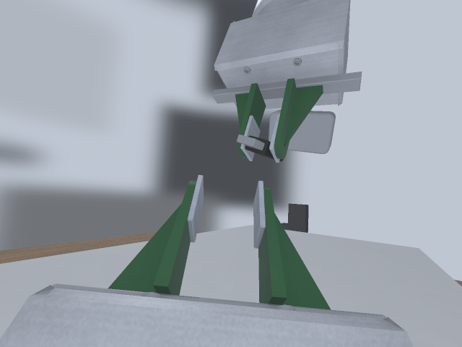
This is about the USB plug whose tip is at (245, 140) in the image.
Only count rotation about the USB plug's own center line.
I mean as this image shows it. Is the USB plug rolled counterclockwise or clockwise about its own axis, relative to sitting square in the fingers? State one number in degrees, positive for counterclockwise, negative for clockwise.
-14.7

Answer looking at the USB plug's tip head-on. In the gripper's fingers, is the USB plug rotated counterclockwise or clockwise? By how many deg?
clockwise, 14.7°

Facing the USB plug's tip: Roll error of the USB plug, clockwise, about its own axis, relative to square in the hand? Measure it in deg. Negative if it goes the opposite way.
14.7

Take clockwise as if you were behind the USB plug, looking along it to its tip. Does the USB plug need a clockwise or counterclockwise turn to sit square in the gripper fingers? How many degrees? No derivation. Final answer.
clockwise, 14.7°
